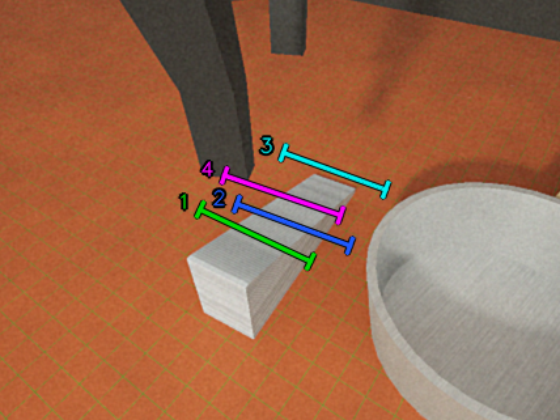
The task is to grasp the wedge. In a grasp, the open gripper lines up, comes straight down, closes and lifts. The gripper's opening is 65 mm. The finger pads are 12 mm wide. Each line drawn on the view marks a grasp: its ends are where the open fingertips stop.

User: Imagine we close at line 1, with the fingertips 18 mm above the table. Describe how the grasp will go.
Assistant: It's held firmly, and lifts cleanly.
